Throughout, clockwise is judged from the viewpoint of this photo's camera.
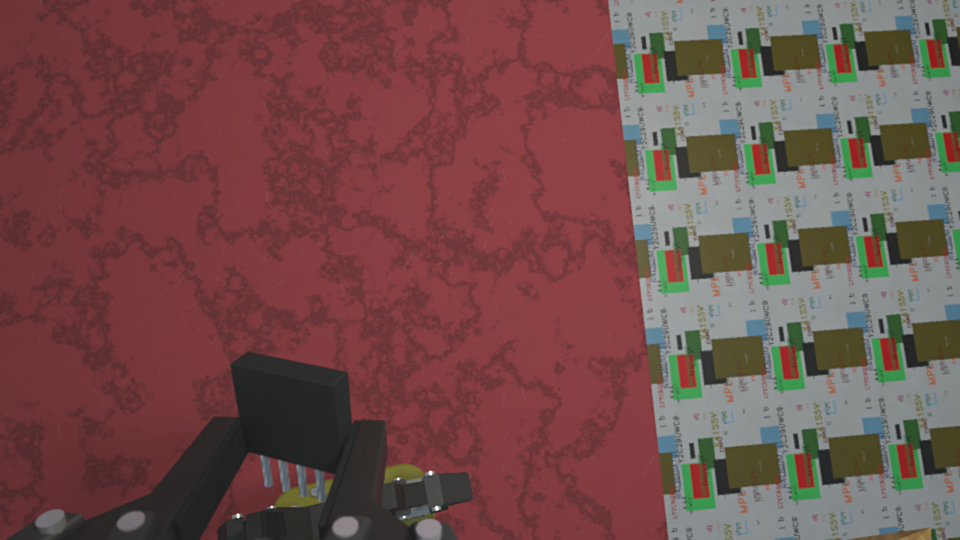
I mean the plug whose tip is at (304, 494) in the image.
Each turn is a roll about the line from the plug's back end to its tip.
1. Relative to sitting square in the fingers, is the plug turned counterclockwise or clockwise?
Clockwise

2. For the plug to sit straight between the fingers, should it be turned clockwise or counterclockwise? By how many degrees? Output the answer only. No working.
Counterclockwise, 17°
